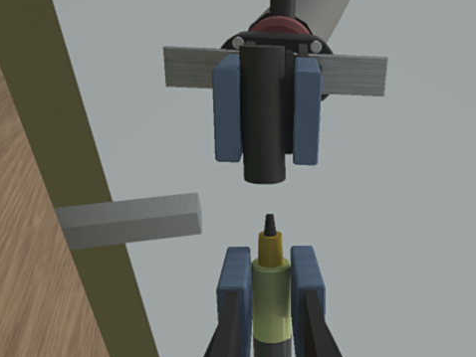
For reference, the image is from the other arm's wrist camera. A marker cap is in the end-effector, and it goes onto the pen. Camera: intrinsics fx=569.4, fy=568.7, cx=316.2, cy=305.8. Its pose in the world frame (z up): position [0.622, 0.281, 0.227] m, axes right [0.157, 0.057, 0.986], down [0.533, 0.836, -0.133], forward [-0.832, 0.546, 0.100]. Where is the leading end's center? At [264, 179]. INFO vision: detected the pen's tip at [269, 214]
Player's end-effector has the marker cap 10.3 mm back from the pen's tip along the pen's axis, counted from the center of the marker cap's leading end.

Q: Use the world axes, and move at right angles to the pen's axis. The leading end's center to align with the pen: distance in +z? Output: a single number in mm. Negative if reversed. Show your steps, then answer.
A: Move right ≈ 1.2 mm, along [0.08, 0.08, 0.99]
Move away from the camera ≈ -1.6 mm, along [-0.99, 0.08, 0.07]
z: 1.2 × 0.99 + -1.6 × 0.07 = 1.1 mm
Final answer: 1.1
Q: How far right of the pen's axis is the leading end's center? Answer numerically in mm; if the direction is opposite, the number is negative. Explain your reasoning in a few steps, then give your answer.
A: Leading end at [264, 179], pen at [269, 214]
Gap along the axis ≈ 10.3 mm
Pushed straight on, it lands at [265, 213]
Its miss has a component of 4.1 px left
Scale that way ≈ 3.31 px/mm
Offset = 4.1 / 3.31 = 1.2 mm
Final answer: -1.2
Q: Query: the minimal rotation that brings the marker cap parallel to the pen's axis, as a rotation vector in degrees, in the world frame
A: [0, 0, 1]
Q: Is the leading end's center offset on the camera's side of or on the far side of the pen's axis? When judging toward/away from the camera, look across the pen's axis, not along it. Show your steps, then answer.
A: Leading end at [264, 179], pen at [269, 214]
Gap along the axis ≈ 10.3 mm
Pushed straight on, it lands at [265, 213]
Its miss has a component of 1.7 px away from the camera
Scale that way ≈ 1.08 px/mm
Offset = 1.7 / 1.08 = 1.6 mm
Final answer: far side
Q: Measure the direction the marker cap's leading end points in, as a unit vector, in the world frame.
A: [0.10, 0.99, -0.09]
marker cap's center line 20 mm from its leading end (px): [263, 108]
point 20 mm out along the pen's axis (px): [268, 147]
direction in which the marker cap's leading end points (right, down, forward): [-0.02, 0.89, 0.45]
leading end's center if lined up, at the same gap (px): [269, 181]
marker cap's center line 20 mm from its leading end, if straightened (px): [262, 108]
